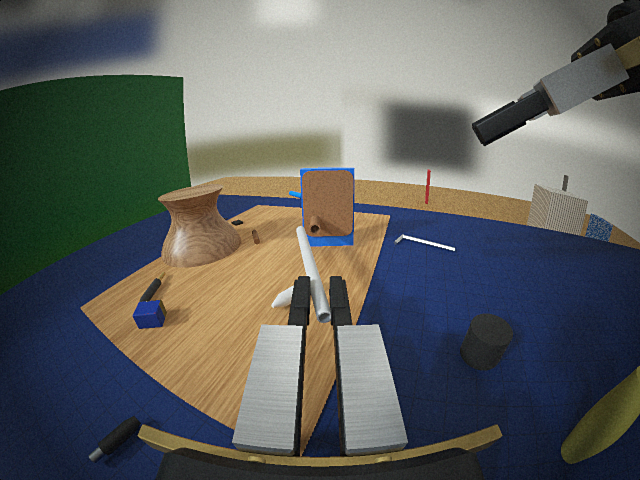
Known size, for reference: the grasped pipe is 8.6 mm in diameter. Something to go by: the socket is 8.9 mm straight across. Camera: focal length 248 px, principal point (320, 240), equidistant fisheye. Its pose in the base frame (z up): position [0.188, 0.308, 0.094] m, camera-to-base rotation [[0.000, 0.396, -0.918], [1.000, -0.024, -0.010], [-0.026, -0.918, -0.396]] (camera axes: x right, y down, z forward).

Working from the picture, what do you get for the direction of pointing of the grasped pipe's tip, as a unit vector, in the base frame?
[-0.99, -0.16, -0.01]
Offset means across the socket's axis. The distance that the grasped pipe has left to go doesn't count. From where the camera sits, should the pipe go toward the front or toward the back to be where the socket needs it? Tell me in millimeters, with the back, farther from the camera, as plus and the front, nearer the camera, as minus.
-2.6 mm
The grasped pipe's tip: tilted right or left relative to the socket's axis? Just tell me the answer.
Left
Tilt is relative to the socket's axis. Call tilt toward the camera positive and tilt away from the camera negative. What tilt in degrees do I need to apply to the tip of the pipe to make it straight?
+2°
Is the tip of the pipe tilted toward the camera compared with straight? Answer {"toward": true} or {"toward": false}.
{"toward": false}
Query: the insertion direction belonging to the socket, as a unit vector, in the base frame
[-1.00, 0.00, 0.00]
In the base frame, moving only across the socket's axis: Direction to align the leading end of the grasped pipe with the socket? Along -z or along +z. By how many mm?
0.3 mm +z
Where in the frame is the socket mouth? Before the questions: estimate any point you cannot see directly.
(315, 229)
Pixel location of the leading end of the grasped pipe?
(300, 230)
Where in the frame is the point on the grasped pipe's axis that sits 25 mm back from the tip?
(303, 239)
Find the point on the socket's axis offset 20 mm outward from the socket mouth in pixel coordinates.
(314, 236)
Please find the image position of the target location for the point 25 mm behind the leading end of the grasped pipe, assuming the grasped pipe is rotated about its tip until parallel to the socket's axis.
(298, 239)
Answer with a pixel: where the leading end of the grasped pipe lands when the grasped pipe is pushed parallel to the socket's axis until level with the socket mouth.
(300, 229)
